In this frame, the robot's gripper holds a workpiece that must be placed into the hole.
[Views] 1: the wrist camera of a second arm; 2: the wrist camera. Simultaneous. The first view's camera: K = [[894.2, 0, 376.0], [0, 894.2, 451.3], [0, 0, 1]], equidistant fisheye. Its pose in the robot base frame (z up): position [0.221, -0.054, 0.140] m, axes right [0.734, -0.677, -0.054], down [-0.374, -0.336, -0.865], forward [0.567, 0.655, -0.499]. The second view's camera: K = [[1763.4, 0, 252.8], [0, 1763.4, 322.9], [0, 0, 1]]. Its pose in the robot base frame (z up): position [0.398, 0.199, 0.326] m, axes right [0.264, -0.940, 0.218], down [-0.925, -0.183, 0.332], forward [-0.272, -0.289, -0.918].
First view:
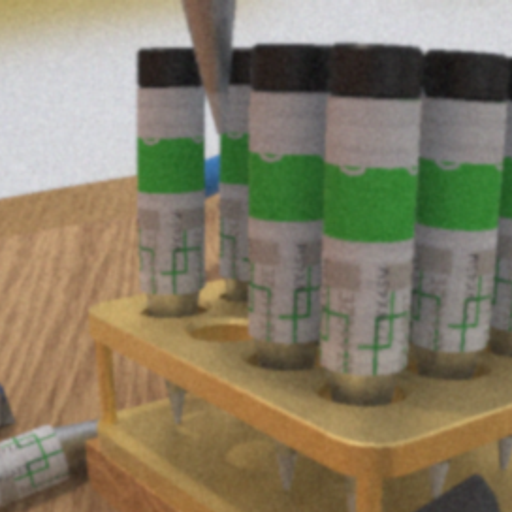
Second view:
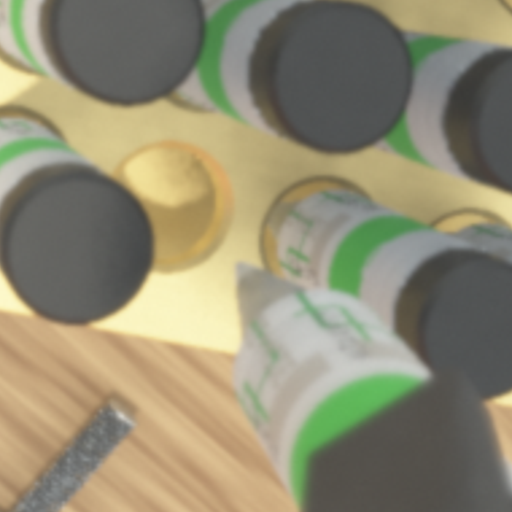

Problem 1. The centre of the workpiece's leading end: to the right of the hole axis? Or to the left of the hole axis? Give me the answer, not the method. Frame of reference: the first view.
Left
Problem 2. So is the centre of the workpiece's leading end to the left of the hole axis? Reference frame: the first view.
Yes
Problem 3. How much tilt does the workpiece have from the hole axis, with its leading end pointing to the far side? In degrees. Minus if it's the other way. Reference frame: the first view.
2
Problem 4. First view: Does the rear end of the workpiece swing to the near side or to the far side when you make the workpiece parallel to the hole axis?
Far side
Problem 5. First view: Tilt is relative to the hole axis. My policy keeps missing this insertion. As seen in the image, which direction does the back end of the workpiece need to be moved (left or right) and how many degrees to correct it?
Right, 6 degrees
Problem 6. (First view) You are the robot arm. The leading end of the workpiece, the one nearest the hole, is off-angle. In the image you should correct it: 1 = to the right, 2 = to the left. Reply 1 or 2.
2
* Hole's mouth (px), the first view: (225, 329)
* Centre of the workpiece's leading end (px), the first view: (220, 133)
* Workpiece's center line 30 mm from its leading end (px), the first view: (210, 14)
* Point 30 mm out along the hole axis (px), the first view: (224, 215)
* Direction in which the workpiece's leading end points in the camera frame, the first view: [0.05, 0.88, 0.47]
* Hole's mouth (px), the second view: (168, 207)
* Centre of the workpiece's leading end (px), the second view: (240, 267)
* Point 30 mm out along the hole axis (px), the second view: (211, 237)
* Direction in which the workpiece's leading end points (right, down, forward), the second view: [-0.21, -0.31, 0.93]
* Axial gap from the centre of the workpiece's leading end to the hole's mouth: 51 mm
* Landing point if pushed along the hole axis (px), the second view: (163, 212)
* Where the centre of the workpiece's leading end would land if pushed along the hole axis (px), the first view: (221, 329)
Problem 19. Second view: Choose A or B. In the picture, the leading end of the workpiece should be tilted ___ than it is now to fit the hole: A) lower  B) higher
A
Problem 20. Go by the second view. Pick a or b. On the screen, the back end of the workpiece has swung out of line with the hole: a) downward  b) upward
a
